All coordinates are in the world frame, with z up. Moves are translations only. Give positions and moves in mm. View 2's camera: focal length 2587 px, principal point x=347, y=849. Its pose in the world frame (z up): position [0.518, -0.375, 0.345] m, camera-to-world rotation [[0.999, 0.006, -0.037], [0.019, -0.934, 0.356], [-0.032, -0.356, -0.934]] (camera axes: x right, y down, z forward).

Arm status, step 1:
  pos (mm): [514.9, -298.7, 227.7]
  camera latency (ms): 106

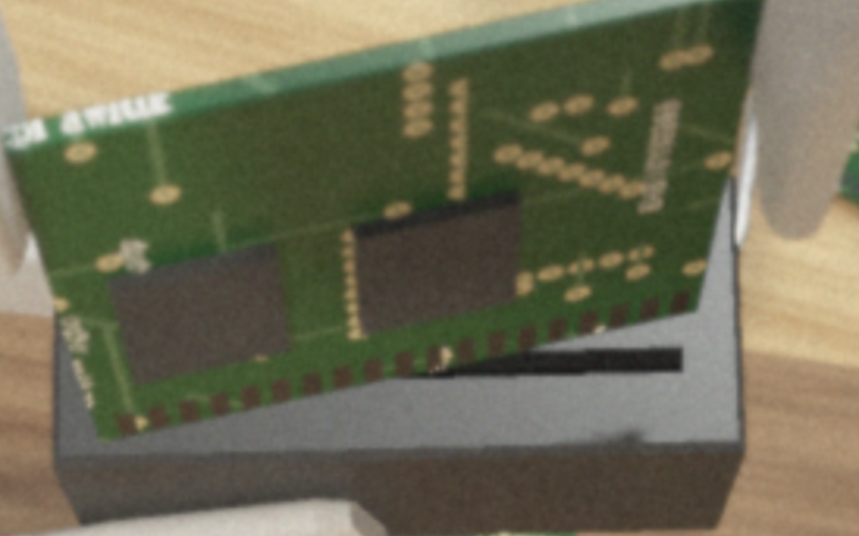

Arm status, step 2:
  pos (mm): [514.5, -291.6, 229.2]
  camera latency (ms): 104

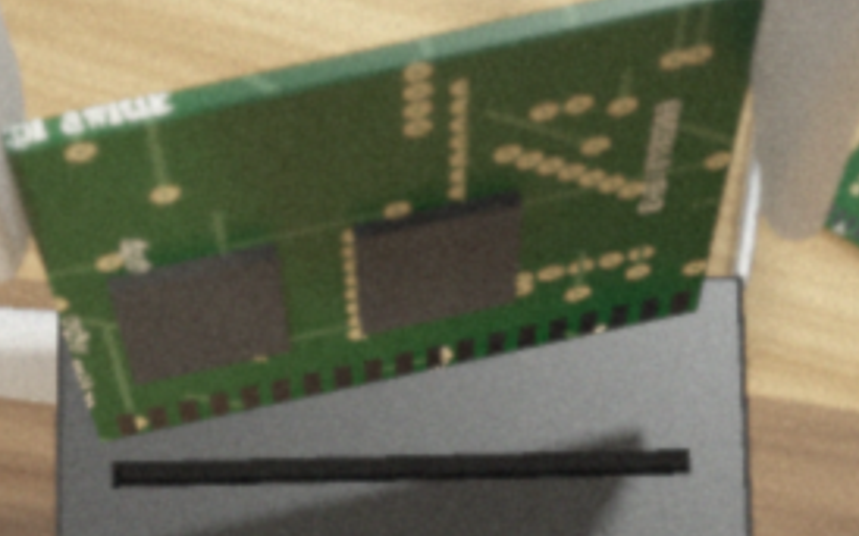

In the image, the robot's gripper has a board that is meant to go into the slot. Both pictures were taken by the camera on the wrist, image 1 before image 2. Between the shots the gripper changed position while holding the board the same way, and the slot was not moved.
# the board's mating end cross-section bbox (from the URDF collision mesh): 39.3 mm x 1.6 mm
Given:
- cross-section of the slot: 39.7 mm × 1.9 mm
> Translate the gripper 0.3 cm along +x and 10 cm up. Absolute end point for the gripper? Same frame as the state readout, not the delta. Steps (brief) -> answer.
Now at [514.5, -291.6, 229.2]
Move by [3.0, 0.0, 100.0]
x: 514.5 + 3.0 = 517.5
y: -291.6 + 0.0 = -291.6
z: 229.2 + 100.0 = 329.2
Answer: [517.5, -291.6, 329.2]

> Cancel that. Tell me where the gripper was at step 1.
[514.9, -298.7, 227.7]
